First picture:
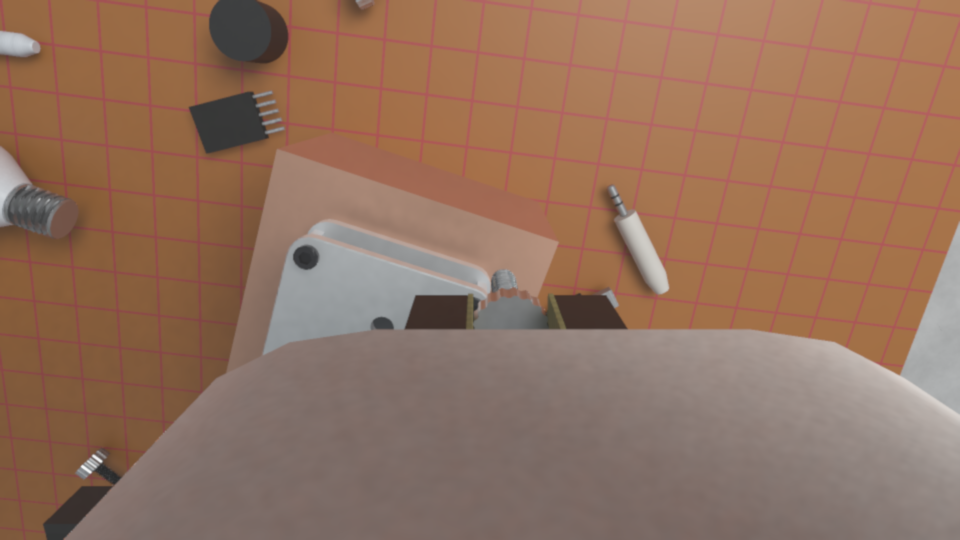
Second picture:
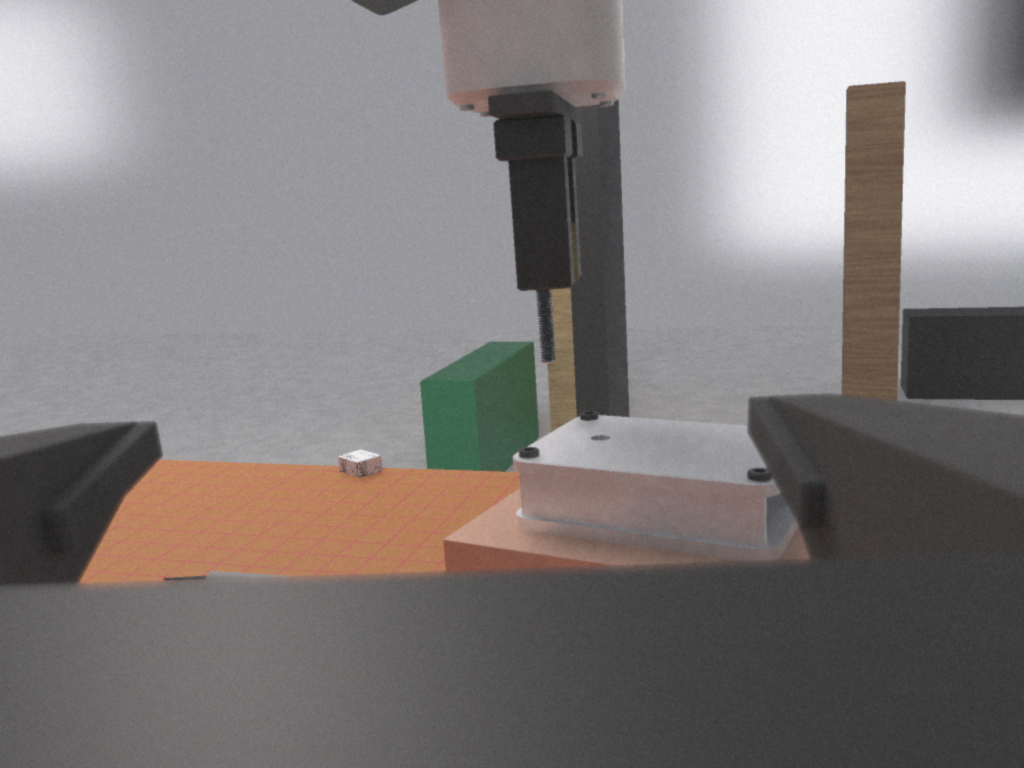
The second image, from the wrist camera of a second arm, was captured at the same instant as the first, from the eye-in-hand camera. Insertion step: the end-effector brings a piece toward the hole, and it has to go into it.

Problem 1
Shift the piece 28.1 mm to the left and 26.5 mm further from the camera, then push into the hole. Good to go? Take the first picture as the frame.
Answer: Yes. It's already straight, so go ahead.
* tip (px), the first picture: [503, 280]
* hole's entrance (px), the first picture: [382, 327]
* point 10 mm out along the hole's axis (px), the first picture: [376, 342]
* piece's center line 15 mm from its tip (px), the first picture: [506, 302]
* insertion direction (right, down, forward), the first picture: [0.00, -0.30, 0.95]
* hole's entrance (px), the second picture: [600, 437]
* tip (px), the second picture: [548, 361]
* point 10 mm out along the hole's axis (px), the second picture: [599, 408]
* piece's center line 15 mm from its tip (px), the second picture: [545, 320]
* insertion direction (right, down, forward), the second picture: [0.06, 0.98, 0.21]
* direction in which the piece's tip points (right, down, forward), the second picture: [0.07, 0.98, 0.20]
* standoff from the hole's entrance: 19.5 mm
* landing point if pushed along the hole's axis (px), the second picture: [551, 413]
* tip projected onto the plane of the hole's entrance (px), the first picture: [500, 257]

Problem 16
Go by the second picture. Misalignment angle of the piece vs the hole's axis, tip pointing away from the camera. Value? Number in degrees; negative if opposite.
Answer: 0
